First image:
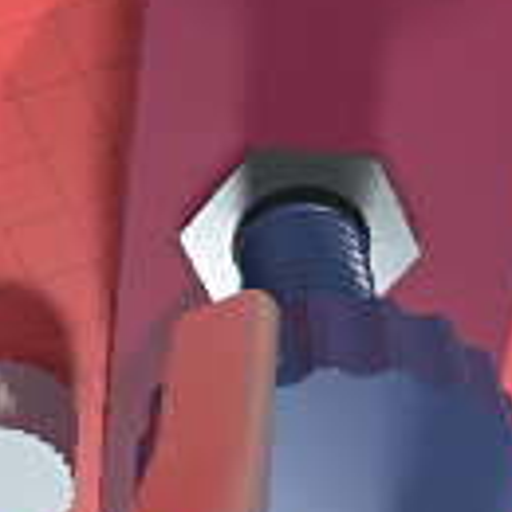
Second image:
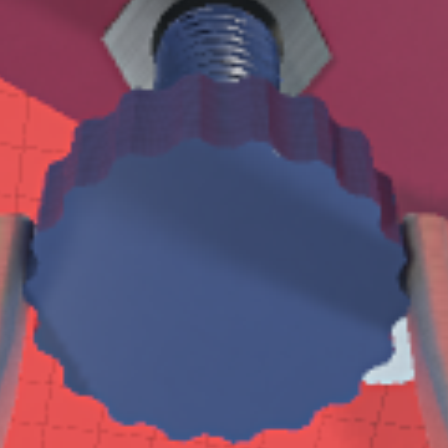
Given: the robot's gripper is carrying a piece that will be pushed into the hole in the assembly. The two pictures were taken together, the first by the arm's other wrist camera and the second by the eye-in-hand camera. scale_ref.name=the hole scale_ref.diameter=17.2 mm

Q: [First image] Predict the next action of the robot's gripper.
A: It's lined up and straight, so slide it straight in.
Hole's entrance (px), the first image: (301, 245)
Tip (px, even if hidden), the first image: (301, 255)
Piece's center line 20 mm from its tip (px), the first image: (315, 355)
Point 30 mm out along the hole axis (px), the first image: (324, 401)
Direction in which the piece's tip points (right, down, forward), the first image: [-0.10, -0.48, 0.87]
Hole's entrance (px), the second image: (217, 47)
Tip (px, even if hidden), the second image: (217, 56)
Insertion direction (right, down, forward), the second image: [0.00, -0.43, 0.90]
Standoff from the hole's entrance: 2.0 mm
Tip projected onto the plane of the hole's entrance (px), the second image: (217, 48)
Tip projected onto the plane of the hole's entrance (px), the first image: (300, 246)
